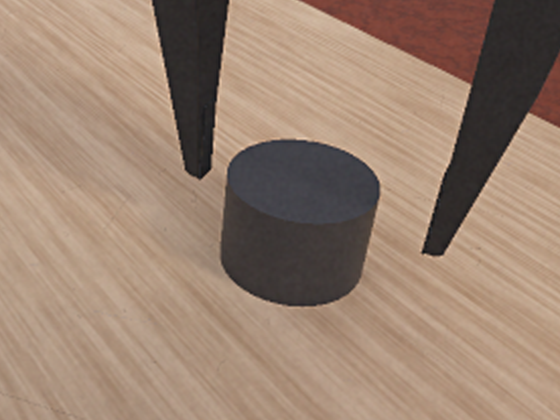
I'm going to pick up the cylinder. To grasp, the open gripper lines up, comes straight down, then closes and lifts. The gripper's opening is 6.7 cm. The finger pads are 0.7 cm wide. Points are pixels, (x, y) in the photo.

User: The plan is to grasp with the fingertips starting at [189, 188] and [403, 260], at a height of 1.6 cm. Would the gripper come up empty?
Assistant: No.
